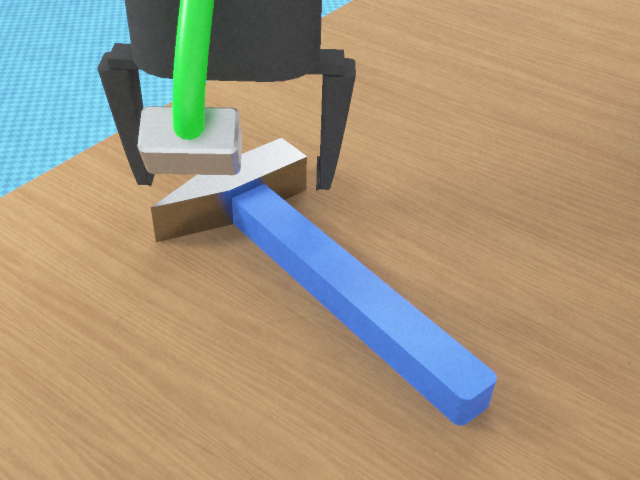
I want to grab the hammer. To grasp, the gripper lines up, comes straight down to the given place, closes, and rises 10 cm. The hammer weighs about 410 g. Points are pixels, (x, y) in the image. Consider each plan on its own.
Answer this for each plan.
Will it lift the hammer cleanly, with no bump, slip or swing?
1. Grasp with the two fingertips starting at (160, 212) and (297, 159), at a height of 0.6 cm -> No
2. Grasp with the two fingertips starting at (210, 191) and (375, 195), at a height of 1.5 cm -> No
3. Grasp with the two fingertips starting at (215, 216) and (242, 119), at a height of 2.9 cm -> No
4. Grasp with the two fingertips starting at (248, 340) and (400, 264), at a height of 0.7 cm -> No
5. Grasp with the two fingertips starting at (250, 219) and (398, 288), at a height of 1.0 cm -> No
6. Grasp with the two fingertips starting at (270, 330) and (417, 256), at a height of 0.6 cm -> No
